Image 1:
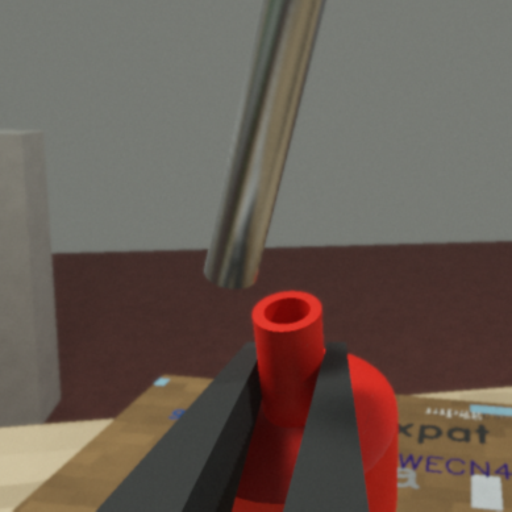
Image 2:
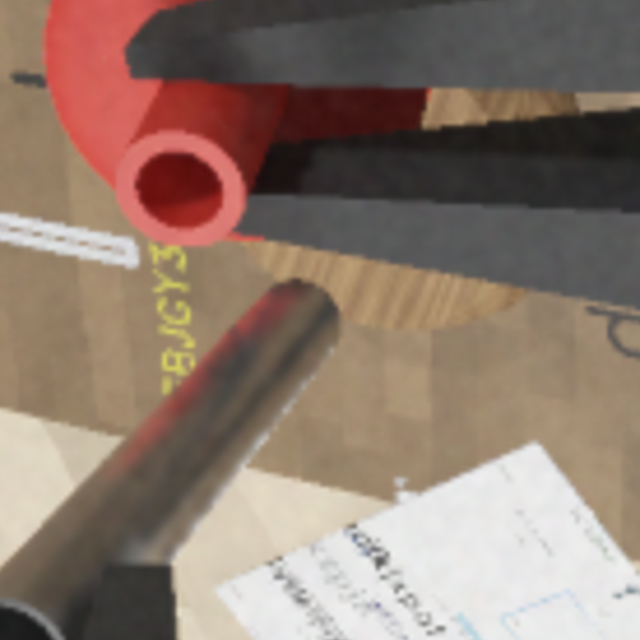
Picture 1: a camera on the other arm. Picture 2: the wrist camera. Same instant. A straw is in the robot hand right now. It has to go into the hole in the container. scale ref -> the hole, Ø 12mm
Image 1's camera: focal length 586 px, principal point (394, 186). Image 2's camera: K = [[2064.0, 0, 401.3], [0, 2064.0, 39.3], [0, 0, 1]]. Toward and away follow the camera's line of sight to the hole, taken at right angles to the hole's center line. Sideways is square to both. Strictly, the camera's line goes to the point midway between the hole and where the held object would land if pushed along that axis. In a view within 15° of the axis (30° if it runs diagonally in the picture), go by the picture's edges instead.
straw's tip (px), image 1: (230, 273)
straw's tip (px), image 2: (297, 322)
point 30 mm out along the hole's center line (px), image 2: (121, 315)
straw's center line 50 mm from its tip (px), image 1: (284, 45)
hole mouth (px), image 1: (287, 310)
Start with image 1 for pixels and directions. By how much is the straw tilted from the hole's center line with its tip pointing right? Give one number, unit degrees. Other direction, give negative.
-17
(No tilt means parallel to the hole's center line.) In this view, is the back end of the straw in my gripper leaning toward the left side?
No
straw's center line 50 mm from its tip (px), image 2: (175, 466)
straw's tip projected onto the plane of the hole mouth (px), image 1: (241, 359)
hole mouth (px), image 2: (179, 190)
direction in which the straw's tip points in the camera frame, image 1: [-0.29, 0.89, 0.36]
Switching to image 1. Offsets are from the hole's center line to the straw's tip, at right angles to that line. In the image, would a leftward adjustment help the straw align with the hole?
No
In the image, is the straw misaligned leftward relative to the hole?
Yes
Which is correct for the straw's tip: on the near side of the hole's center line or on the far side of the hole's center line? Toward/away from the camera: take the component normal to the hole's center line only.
near side
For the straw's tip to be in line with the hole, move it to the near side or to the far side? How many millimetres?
far side, 16.4 mm
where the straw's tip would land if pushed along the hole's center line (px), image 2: (328, 227)
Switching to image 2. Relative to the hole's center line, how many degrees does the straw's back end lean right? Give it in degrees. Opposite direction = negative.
-9
